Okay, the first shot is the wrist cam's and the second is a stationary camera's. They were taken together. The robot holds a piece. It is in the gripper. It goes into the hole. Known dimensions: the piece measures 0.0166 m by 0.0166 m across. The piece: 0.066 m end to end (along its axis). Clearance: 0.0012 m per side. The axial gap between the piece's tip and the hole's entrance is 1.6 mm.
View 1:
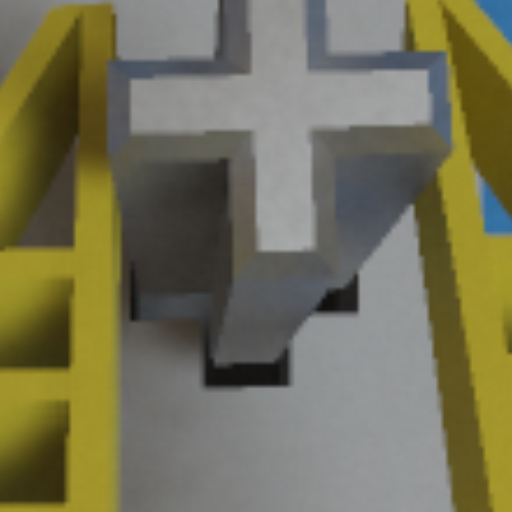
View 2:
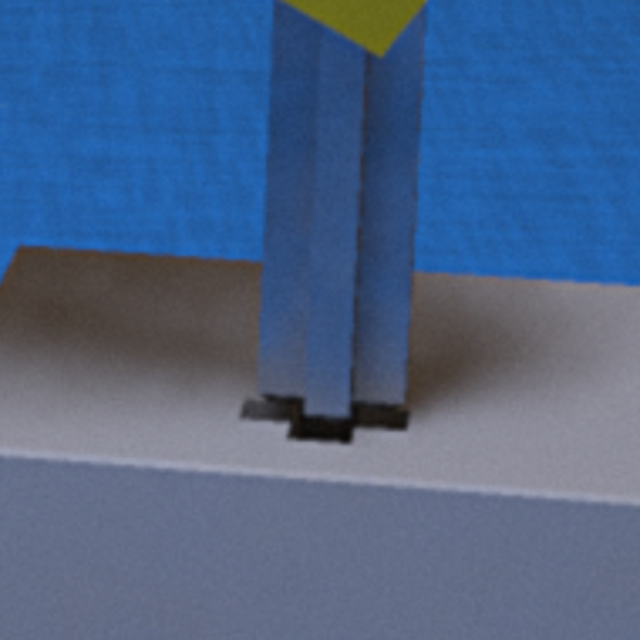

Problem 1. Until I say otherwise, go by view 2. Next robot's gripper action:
It's lined up and straight, so slide it straight in.
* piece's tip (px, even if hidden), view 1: (240, 264)
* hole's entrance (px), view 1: (244, 273)
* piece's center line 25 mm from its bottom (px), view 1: (251, 221)
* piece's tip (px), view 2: (331, 401)
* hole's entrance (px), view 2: (325, 415)
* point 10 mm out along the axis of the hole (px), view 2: (328, 332)
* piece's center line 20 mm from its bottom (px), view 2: (339, 234)
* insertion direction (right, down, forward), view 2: [0.00, 0.97, 0.26]
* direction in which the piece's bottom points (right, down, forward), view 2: [0.00, 0.97, 0.26]
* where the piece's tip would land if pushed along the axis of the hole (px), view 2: (330, 414)
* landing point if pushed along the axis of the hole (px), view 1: (240, 266)

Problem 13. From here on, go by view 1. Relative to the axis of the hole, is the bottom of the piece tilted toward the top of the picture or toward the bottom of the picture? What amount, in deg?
0 degrees
